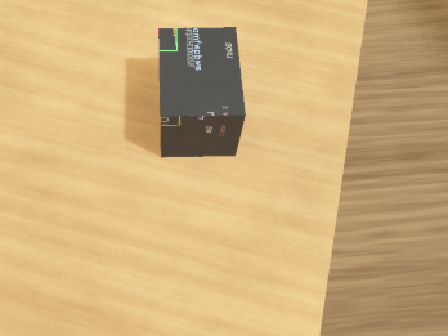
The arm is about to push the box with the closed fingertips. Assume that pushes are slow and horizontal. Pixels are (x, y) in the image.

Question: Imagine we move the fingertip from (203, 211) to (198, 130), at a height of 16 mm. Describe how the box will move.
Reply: It slides along with almost no turn.
